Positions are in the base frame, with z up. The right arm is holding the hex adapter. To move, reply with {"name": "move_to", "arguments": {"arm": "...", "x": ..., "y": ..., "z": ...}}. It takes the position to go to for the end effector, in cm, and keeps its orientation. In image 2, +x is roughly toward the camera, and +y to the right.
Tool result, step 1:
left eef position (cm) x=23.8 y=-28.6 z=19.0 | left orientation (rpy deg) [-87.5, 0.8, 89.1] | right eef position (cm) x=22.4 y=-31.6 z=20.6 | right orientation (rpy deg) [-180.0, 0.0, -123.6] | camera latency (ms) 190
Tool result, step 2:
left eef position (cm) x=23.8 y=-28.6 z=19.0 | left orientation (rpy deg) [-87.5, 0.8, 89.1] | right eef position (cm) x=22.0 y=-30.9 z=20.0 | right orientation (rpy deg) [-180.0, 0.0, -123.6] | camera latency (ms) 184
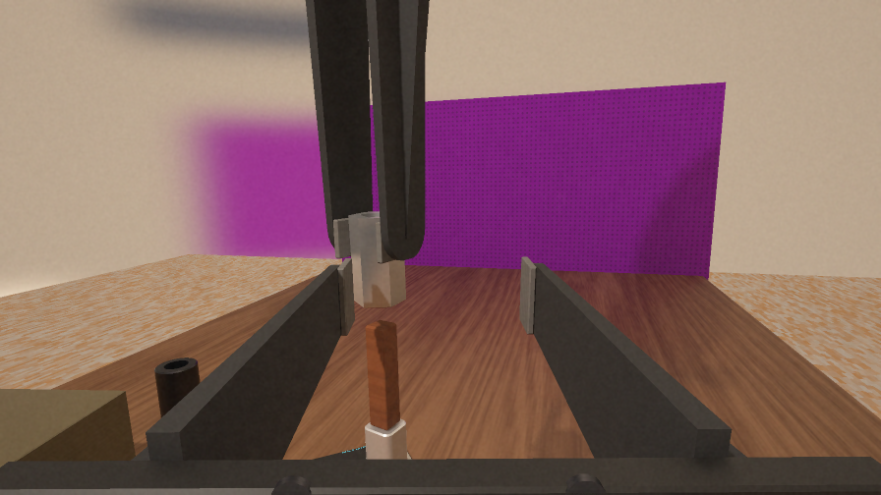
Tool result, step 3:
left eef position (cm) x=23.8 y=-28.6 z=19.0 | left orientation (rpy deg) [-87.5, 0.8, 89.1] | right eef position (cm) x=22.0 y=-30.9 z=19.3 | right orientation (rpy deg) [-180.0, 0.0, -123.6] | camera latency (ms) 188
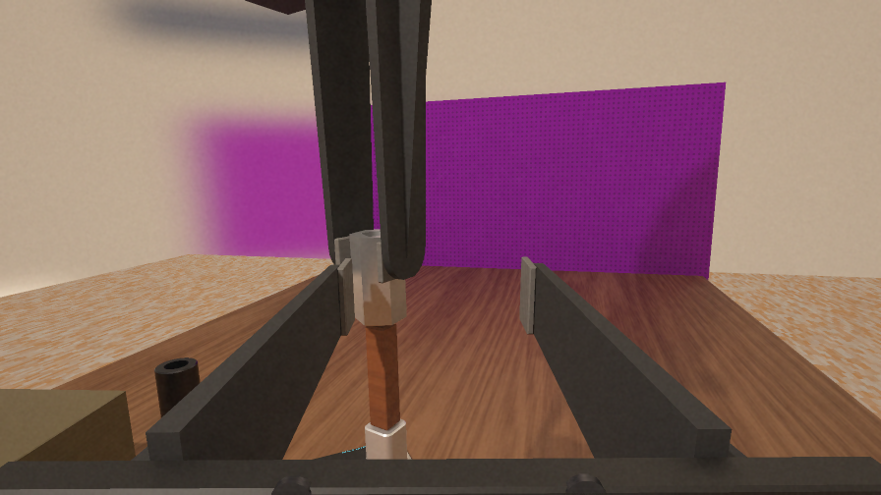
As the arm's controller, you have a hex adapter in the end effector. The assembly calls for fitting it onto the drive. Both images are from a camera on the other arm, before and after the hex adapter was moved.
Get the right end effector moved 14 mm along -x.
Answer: {"name": "move_to", "arguments": {"arm": "right", "x": 20.6, "y": -30.9, "z": 19.3}}
